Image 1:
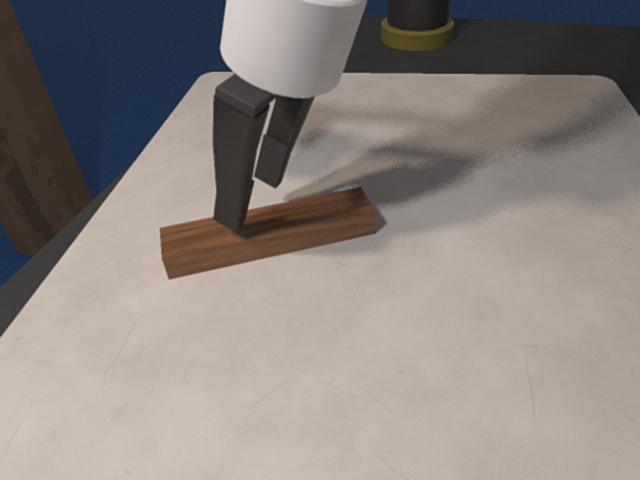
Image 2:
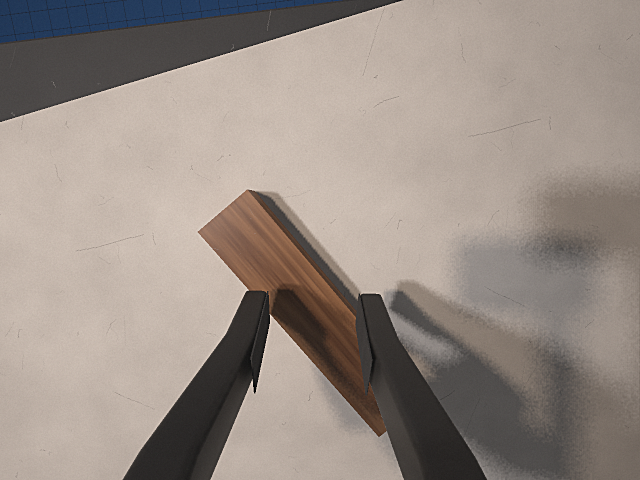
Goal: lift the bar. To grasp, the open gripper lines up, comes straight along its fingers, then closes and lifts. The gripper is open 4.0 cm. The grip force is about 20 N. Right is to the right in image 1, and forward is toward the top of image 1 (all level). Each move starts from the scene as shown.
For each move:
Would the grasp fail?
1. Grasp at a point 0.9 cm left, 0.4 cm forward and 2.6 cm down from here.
Yes.
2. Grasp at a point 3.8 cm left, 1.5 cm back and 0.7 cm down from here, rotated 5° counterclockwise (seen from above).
Yes.
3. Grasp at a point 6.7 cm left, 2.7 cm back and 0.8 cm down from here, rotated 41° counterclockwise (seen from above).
Yes.
